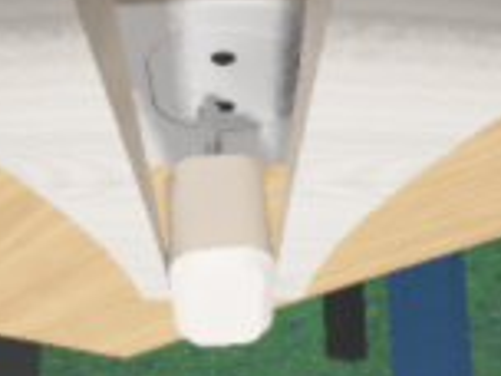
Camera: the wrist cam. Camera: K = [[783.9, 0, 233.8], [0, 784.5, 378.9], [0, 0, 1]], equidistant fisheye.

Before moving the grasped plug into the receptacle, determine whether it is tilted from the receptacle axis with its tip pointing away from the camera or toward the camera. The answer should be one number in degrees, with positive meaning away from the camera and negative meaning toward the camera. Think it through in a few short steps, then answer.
If it were straight, the grasped plug would be seen about 60° from end-on
It's seen about 48° from end-on
Its rear end leans 60 - 48 = 12° toward the camera, so its tip points away from the camera
=> +12
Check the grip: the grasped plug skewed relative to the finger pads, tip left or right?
left
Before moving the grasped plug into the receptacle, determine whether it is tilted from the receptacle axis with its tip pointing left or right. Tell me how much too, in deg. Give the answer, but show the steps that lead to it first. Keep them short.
Tip at x=209, y=137
30 mm back along its center line: x=219, y=248
If it were straight, that would be at x=208, y=263
The difference has a component of 11.1 px right
At about 4.91 px/mm, that's 11.1 / 4.91 = 2.3 mm
Its rear end leans asin(2.3 / 30) = 4° that way, so its tip points left
=> 4° left
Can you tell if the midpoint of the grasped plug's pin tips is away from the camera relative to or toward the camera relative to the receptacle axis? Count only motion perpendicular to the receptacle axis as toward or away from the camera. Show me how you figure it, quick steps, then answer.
Tip at x=209, y=137, receptacle at x=223, y=83
Gap along the axis ≈ 9.1 mm
Pushed straight in, it lands at x=210, y=103
Its miss has a component of 20.1 px away from the camera
Scale that way ≈ 2.43 px/mm
Offset = 20.1 / 2.43 = 8.3 mm
=> away
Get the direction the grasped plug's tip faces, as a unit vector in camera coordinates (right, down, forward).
[-0.08, -0.91, 0.41]
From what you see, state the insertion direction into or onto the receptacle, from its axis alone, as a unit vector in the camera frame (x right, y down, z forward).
[0.00, -0.98, 0.21]
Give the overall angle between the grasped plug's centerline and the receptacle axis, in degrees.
13
